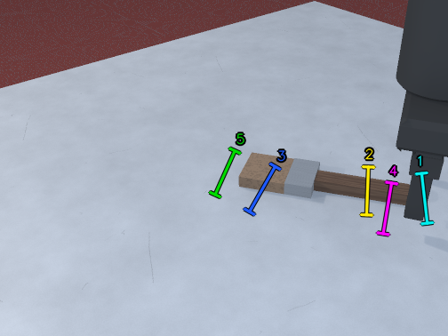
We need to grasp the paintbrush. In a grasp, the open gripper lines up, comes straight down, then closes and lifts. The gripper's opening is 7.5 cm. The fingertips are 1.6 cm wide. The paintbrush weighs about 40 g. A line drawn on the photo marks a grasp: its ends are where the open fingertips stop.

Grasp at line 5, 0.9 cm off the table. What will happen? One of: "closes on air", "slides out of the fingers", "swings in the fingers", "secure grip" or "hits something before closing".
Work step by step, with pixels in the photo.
Open fingertips: (215, 194) and (234, 150)
Way in: clear.
Between the pads: nothing. They close 0.8 cm to the side of it.
Answer: closes on air
